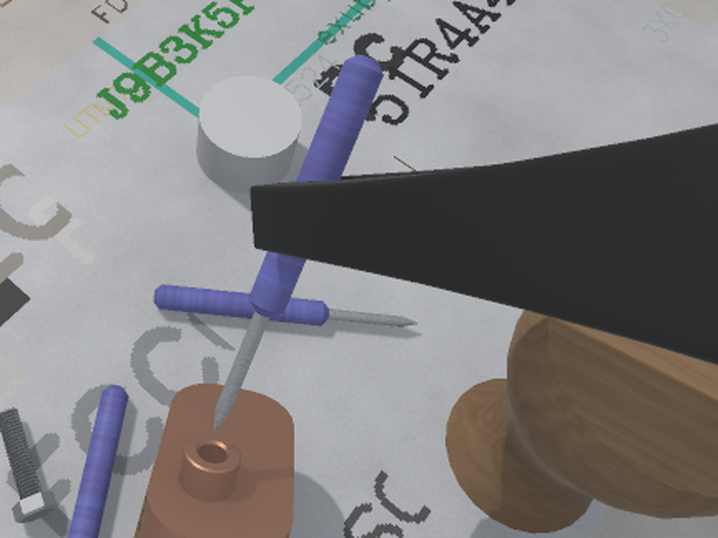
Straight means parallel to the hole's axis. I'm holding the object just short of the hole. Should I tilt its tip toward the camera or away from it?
Away from the camera.

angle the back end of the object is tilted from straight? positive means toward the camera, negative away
-10°

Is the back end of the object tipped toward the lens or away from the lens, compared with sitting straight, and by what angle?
Away from the lens, 10°

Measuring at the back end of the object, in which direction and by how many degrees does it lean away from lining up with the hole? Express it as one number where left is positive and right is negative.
-10°

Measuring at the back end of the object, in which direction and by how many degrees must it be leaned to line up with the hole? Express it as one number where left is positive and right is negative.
+10°
